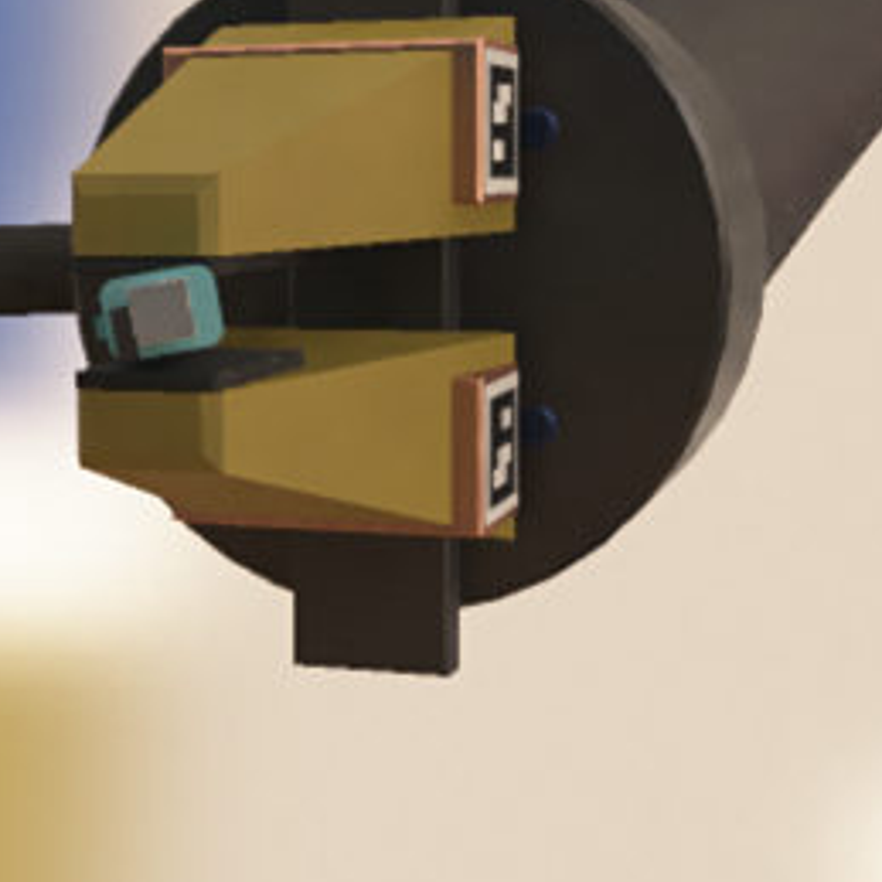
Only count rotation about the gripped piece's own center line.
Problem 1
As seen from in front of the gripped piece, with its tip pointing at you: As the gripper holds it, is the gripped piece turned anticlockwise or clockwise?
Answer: anticlockwise
